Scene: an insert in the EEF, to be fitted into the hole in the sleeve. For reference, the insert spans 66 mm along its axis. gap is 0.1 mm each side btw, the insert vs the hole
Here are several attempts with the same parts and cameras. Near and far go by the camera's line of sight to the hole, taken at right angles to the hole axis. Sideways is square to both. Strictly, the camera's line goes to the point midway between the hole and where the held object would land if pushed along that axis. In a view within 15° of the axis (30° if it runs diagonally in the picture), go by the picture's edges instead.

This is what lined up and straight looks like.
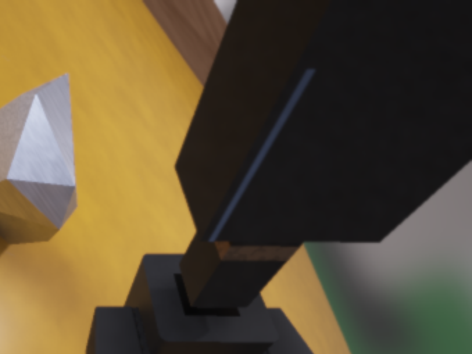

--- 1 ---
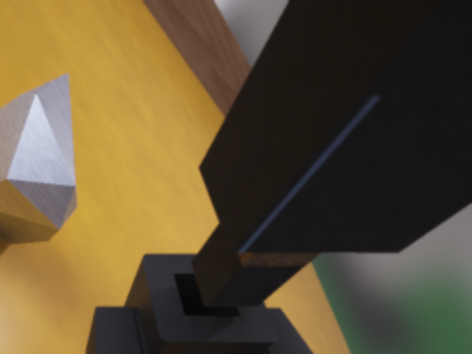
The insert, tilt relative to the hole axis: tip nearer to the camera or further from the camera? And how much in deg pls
2° further
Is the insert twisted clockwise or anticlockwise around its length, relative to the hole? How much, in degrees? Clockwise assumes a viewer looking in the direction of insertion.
3° anticlockwise
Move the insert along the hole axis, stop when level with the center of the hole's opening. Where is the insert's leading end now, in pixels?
[217, 291]

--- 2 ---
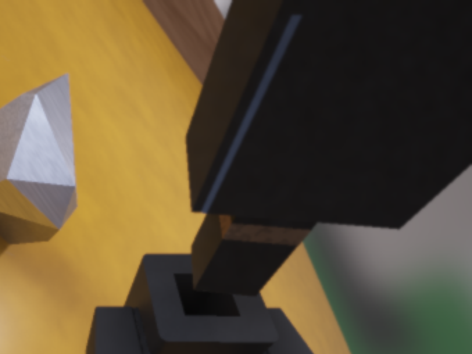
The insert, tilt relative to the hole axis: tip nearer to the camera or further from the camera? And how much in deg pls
3° further
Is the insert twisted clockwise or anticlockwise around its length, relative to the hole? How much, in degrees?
10° clockwise
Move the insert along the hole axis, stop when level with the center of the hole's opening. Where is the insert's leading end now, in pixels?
[205, 294]

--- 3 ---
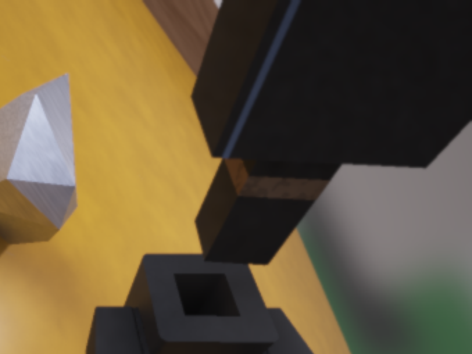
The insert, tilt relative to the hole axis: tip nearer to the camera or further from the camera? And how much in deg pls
2° nearer
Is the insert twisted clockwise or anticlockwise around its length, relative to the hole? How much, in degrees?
6° clockwise
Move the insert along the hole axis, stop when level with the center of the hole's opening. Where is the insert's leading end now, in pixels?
[202, 284]

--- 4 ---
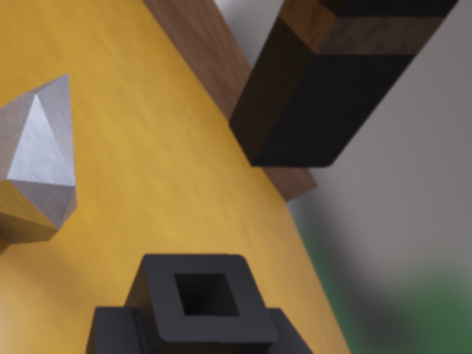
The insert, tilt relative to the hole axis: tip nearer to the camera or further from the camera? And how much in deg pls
0°
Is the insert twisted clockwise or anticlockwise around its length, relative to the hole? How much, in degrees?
1° anticlockwise
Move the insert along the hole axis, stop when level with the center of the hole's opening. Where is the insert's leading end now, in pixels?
[194, 278]

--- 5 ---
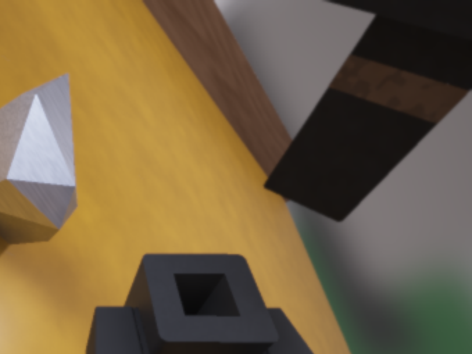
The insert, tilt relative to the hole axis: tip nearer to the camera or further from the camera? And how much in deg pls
1° further
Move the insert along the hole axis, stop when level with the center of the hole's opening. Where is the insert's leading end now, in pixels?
[226, 298]

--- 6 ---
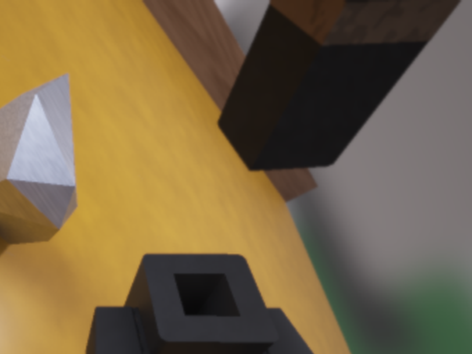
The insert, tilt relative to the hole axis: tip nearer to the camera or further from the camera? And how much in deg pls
0°
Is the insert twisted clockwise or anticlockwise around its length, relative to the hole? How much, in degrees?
6° anticlockwise
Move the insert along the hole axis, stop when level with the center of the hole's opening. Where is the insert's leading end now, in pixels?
[183, 293]

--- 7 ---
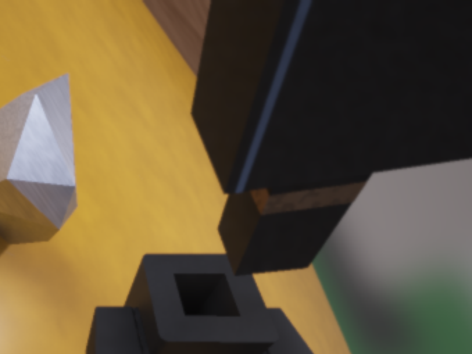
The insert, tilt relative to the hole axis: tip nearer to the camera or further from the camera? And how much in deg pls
8° further
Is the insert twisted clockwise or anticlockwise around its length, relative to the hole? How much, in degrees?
0°
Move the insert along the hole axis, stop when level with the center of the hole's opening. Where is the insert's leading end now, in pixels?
[219, 301]
